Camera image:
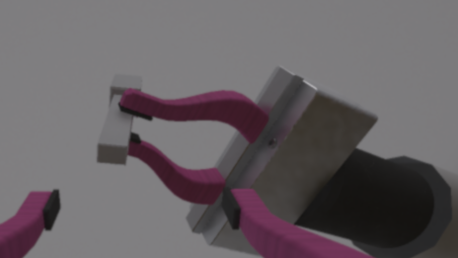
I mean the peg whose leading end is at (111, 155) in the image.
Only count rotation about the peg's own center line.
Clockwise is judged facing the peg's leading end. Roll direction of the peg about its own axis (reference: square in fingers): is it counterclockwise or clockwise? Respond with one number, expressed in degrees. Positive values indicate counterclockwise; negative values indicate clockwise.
+19
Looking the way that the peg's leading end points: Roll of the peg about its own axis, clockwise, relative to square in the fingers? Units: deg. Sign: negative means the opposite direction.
+19
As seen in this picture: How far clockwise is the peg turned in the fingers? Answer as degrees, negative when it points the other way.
-19
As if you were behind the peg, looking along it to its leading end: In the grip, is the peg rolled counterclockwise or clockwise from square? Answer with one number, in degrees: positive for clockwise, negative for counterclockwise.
+19
